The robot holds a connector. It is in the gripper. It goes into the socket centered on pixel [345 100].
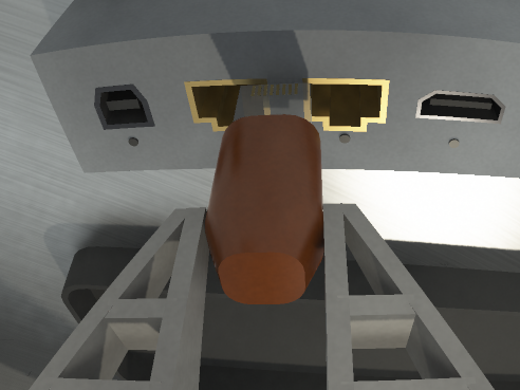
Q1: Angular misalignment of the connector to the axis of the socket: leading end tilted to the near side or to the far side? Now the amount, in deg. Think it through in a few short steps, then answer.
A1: If it were straight, the connector would be seen about 37° from end-on
It's seen about 31° from end-on
Its rear end leans 37 - 31 = 6° to the near side, so its leading end points to the far side
Answer: Far side, 6°
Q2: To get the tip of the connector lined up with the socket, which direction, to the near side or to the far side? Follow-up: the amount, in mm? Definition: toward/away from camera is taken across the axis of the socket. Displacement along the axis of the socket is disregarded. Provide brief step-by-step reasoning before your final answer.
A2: Leading end at (276,99), socket at (345,100)
Gap along the axis ≈ 1.7 mm
Pushed straight in, it lands at (277,93)
Its miss has a component of 1.6 px to the near side
Scale that way ≈ 4.57 px/mm
Offset = 1.6 / 4.57 = 0.4 mm
Answer: Far side, 0.4 mm
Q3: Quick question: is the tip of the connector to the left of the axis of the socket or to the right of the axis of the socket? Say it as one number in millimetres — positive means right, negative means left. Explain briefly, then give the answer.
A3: Leading end at (276,99), socket at (345,100)
Gap along the axis ≈ 1.7 mm
Pushed straight in, it lands at (277,93)
Its miss has a component of 68.3 px left
Scale that way ≈ 5.83 px/mm
Offset = 68.3 / 5.83 = 11.7 mm
Answer: -11.7
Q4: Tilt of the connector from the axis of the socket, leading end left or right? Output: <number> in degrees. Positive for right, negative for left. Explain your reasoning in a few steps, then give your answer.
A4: Leading end at (276,99)
30 mm back along its center line: (266,222)
If it were straight, that would be at (255,238)
The difference has a component of 10.9 px right
At about 7.74 px/mm, that's 10.9 / 7.74 = 1.4 mm
Its rear end leans asin(1.4 / 30) = 3° that way, so its leading end points left
Answer: -3
